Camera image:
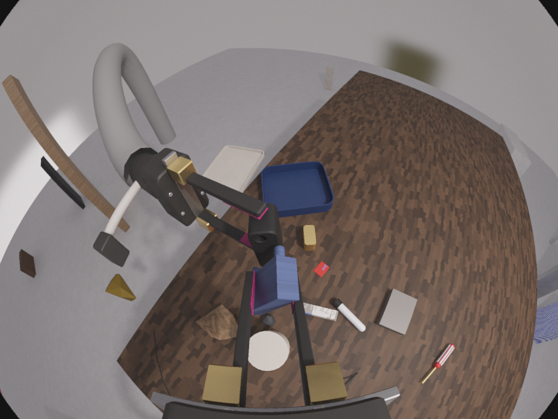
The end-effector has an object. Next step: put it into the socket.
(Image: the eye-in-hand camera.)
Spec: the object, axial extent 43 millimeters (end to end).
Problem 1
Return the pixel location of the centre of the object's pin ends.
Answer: (266, 259)
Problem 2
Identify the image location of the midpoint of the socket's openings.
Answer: (265, 253)
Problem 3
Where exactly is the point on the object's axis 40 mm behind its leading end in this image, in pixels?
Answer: (267, 305)
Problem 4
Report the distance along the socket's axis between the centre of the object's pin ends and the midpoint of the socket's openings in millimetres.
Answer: 4 mm
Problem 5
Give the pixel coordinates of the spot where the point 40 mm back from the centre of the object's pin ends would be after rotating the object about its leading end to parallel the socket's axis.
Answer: (267, 304)
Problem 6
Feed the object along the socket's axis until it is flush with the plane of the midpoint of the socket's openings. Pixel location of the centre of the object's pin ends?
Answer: (266, 255)
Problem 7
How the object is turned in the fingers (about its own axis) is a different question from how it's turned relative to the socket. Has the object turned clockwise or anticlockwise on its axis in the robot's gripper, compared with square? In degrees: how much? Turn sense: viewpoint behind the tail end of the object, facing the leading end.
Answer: Clockwise, 26°
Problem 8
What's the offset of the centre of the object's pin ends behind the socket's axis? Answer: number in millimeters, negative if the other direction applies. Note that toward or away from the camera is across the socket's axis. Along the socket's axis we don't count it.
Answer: 3
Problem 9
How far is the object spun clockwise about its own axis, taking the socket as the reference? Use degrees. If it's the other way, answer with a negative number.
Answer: 33
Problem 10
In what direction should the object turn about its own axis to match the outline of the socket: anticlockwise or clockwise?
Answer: Anticlockwise
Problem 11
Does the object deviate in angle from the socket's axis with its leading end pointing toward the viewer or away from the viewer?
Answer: Toward
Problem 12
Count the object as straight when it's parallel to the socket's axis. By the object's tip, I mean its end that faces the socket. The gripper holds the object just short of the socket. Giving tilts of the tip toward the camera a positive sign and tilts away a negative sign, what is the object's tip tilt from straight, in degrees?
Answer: +2°
